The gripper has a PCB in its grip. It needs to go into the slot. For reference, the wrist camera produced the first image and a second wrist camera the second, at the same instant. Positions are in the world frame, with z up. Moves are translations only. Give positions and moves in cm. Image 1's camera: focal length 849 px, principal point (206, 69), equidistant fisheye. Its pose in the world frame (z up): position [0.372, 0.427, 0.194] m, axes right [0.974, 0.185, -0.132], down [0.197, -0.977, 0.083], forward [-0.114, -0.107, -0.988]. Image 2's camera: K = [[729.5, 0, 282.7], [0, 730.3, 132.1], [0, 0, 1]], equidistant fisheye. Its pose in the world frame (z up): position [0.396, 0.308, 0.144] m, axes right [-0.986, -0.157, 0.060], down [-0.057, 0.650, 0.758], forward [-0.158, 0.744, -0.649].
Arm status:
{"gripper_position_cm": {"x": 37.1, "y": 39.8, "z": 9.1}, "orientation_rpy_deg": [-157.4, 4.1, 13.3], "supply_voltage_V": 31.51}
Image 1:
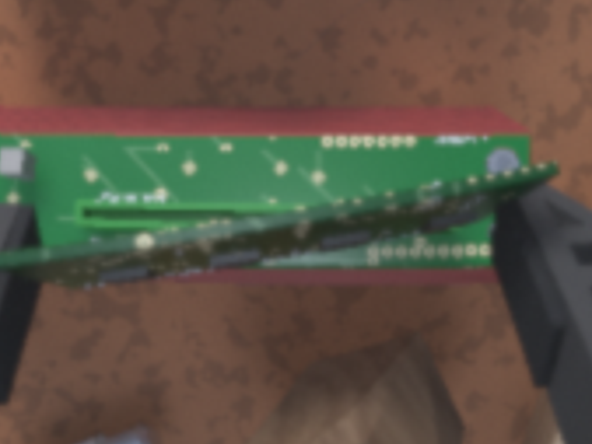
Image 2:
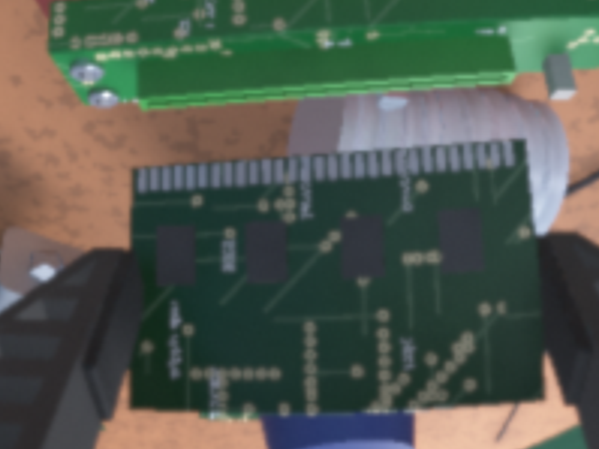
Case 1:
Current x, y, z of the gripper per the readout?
{"x": 37.1, "y": 39.8, "z": 9.1}
